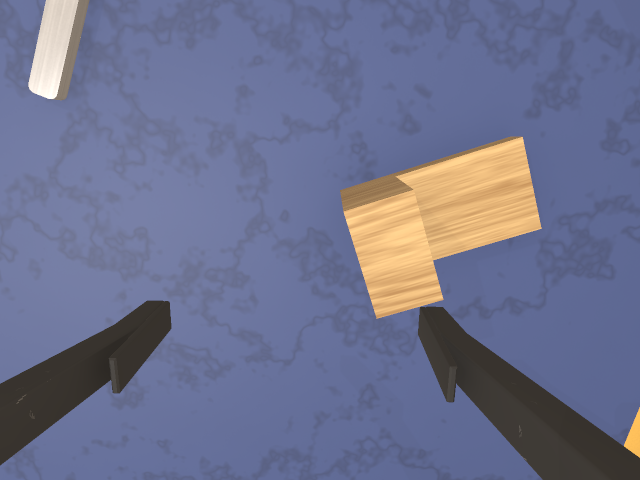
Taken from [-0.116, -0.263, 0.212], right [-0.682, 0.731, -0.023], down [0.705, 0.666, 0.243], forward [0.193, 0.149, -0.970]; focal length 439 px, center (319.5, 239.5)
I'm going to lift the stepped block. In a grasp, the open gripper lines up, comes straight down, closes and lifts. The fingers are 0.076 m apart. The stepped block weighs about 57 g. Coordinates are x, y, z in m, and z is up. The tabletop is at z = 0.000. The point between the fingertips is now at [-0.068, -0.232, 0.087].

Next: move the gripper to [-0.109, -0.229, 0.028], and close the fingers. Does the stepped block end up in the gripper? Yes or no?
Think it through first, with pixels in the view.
Open fingertips: [287, 197] and [468, 201]
Their height above the table: 0.028 m
Way in: clear.
The fingers overlap it by 0.029 m from their tips.
Width at the pads: 0.028 m
Once gripped, the pads press on it about 10° from head-on.
Weight: about 57 g
Center of mass: [412, 225], 0.023 m horizontally from the middle of where it's gripped
The pads can hold that.
Answer: Yes

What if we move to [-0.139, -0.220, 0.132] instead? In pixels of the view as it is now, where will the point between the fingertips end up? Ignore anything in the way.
[587, 204]

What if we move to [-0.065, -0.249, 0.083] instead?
[249, 283]

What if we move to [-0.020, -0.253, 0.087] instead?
[147, 378]

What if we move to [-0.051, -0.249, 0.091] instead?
[213, 326]

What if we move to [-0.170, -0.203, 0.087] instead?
[625, 133]

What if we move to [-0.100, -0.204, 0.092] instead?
[438, 313]

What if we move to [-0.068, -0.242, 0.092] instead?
[269, 304]

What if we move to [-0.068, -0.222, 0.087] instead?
[318, 339]
